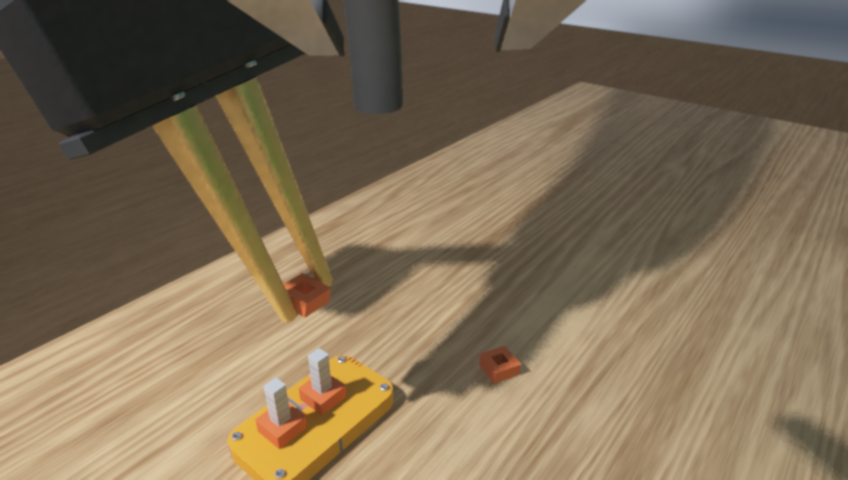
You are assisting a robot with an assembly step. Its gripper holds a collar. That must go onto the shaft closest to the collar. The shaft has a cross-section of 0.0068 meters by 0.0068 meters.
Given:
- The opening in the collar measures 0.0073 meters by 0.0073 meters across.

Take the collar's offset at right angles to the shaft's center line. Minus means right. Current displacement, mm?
3.8 mm
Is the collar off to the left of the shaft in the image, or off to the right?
It's off to the left.
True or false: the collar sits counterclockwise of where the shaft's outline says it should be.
True.
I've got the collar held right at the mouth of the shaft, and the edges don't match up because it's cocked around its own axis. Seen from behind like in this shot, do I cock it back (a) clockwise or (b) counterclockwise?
a
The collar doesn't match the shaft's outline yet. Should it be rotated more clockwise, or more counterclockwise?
It should be rotated more clockwise.
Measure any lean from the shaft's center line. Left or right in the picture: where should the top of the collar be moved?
Left
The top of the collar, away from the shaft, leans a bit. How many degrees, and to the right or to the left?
10° to the right
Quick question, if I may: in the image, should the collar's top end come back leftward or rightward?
It should come back 10° leftward.
